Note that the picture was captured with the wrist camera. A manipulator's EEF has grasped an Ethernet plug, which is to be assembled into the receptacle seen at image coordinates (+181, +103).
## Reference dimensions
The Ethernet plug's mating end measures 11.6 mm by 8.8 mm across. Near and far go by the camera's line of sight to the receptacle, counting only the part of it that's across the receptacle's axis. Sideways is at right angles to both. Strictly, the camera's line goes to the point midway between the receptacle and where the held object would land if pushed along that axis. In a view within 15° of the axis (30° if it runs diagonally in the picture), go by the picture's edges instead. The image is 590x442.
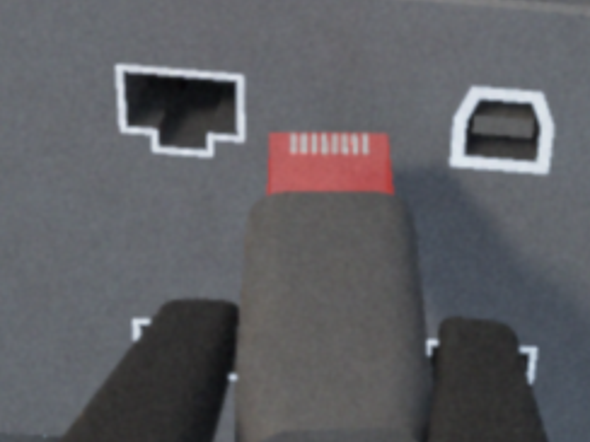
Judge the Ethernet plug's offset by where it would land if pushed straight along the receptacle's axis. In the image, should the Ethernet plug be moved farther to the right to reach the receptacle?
No
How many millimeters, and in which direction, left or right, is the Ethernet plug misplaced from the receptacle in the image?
16 mm, right
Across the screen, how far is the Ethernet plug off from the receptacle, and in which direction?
16 mm to the right
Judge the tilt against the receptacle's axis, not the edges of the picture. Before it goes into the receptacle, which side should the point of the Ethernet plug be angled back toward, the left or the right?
It should be angled back toward the right.
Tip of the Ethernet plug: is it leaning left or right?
Left.
